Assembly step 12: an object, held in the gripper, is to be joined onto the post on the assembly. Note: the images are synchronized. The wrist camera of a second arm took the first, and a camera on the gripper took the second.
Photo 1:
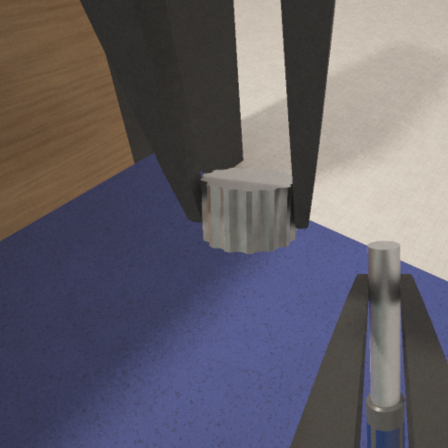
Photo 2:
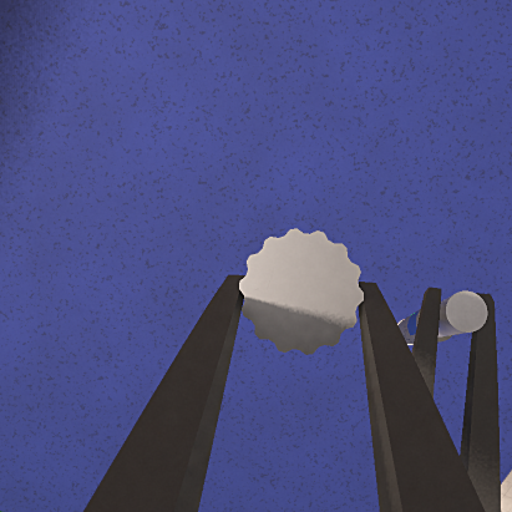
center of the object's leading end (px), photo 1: (251, 235)
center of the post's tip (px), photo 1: (383, 245)
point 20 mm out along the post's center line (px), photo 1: (383, 168)
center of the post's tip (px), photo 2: (466, 311)
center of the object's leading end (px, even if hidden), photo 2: (301, 288)
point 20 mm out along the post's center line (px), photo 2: (487, 304)
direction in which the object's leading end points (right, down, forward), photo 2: [0.00, 0.13, 0.99]
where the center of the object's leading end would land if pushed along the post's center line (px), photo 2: (302, 290)
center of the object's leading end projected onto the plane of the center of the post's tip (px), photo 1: (252, 246)
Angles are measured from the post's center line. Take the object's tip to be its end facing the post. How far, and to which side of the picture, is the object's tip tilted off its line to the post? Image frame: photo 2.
5.0° to the left
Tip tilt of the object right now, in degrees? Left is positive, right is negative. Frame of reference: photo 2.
+5.0°
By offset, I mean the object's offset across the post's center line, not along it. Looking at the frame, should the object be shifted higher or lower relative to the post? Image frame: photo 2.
Lower
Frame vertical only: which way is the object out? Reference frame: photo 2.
Toward the top
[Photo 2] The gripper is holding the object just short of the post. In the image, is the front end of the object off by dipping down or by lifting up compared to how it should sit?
up
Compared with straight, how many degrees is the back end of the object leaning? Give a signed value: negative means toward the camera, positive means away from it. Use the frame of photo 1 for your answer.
-7.1°
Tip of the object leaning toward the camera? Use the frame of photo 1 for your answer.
No
